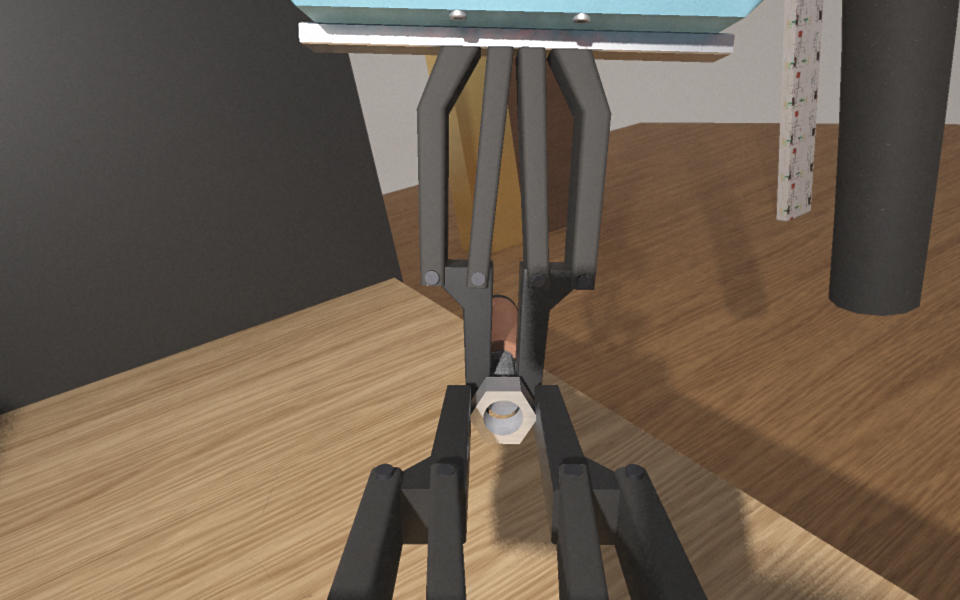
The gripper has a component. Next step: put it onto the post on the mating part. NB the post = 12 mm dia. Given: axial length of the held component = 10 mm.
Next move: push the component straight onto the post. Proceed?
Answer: Yes. It's lined up and straight, so slide it straight on.
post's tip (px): [503, 401]
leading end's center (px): [502, 402]
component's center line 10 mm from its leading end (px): [503, 417]
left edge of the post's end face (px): [486, 402]
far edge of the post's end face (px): [504, 415]
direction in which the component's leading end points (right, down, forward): [0.01, -0.33, 0.94]
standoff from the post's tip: 0.9 mm
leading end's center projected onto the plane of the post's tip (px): [502, 401]
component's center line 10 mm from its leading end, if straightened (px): [503, 417]
